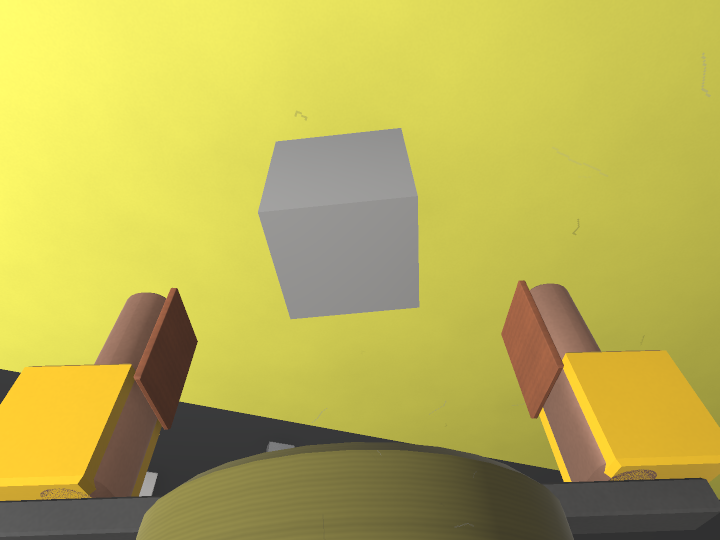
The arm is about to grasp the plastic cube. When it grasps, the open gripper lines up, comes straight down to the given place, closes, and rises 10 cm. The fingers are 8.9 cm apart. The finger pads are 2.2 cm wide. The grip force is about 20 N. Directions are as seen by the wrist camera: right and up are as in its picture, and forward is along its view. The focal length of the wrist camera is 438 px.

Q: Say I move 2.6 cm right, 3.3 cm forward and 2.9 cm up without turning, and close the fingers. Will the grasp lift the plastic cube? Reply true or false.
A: false
